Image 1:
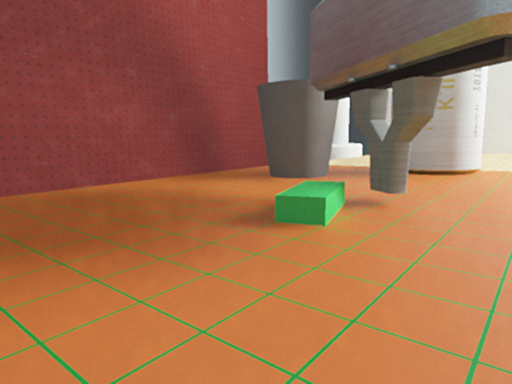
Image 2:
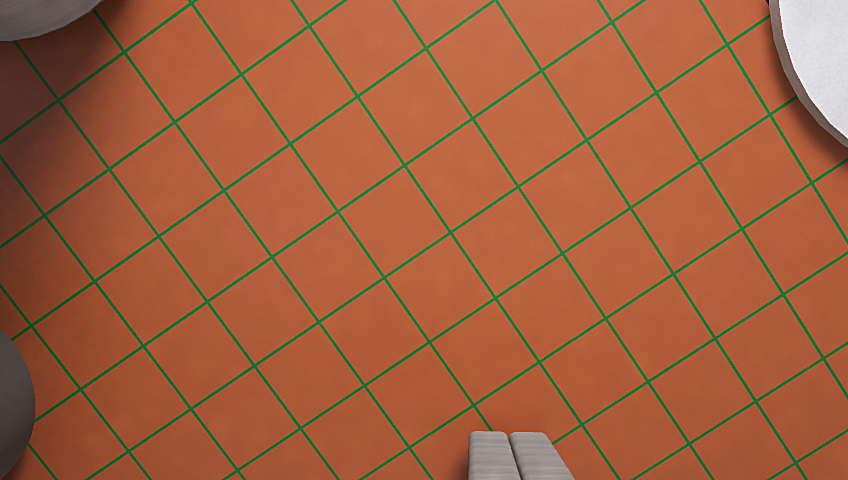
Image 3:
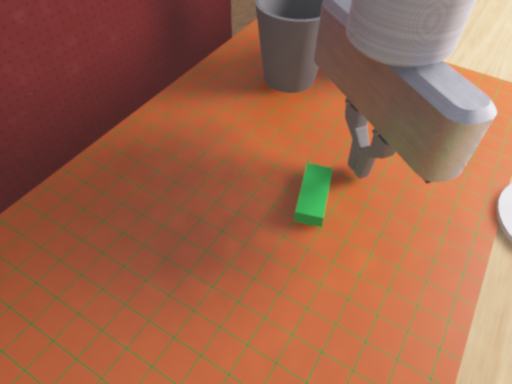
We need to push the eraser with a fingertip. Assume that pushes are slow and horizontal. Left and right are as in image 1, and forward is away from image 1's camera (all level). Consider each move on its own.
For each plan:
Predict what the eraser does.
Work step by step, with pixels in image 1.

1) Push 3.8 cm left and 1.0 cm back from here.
Center of mass: (314, 199)
Path: (387, 191) to (315, 195)
Looking along the push, its line passes 0.9 cm right of the center of mass.
Pushing on the right turns it counterclockwise.
Answer: It slides, and turns counterclockwise by about 25° (seen from above).

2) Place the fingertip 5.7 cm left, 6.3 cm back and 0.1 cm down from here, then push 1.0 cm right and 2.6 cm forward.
Center of mass: (314, 199)
Path: (283, 225) to (304, 209)
The line of the push goes through the center of mass.
That leaves almost no lever to turn it.
Answer: It slides along with almost no turn.

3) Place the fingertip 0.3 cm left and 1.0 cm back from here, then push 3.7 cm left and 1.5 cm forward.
Center of mass: (314, 199)
Path: (388, 194) to (306, 191)
Looking along the push, its line passes 2.3 cm right of the center of mass.
Pushing on the right turns it counterclockwise.
Answer: It slides, and turns counterclockwise by about 35° (seen from above).

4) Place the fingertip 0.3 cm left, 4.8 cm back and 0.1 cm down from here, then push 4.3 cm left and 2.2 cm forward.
Center of mass: (314, 199)
Path: (424, 213) to (302, 204)
Looking along the push, its line passes 0.8 cm left of the center of mass.
Pushing on the left turns it clockwise.
Answer: It slides, and turns clockwise by about 35° (seen from above).

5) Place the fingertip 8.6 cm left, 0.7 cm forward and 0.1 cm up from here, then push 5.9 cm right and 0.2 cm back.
Center of mass: (314, 199)
Path: (219, 189) to (331, 188)
Looking along the push, its line passes 2.6 cm left of the center of mass.
Pushing on the left turns it clockwise.
Answer: It slides, and turns clockwise by about 35° (seen from above).

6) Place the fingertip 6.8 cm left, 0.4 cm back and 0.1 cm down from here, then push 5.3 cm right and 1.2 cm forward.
Center of mass: (314, 199)
Path: (253, 196) to (353, 190)
Looking along the push, its line passes 2.1 cm left of the center of mass.
Pushing on the left turns it clockwise.
Answer: It slides, and turns clockwise by about 40° (seen from above).
